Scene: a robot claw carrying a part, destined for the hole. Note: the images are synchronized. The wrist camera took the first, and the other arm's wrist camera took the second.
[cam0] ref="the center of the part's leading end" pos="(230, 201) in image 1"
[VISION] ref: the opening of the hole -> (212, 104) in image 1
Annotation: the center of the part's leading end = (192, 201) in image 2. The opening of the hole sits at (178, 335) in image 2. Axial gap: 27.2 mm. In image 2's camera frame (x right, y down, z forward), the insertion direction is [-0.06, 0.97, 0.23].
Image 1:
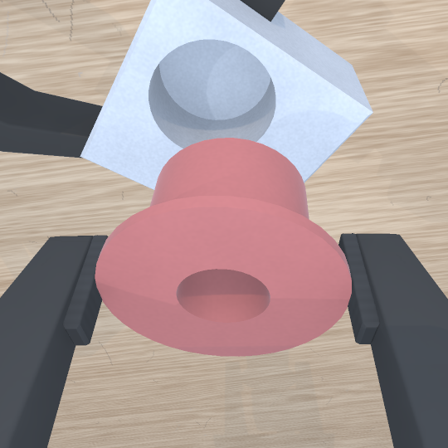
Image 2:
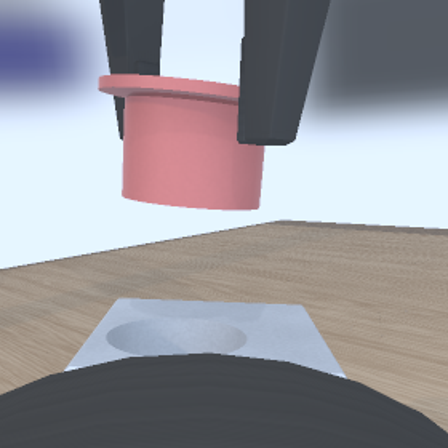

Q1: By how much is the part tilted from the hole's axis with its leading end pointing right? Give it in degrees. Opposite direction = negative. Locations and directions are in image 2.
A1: -1.8
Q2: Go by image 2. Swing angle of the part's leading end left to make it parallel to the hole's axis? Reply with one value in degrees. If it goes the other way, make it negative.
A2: -1.8
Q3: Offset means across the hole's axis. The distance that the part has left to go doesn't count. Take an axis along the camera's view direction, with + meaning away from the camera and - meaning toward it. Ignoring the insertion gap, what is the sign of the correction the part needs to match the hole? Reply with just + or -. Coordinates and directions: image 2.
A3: -
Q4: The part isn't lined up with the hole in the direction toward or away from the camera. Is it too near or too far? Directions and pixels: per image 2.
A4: Too far
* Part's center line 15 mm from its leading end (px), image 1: (225, 263)
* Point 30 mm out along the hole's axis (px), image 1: (204, 190)
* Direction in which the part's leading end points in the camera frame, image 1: [0.04, -0.71, 0.70]
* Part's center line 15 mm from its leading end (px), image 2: (196, 125)
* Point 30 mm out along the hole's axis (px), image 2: (181, 188)
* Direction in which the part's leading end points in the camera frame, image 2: [-0.10, 0.96, 0.25]
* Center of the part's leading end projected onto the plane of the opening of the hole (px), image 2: (188, 327)
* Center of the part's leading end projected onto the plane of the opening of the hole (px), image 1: (232, 123)
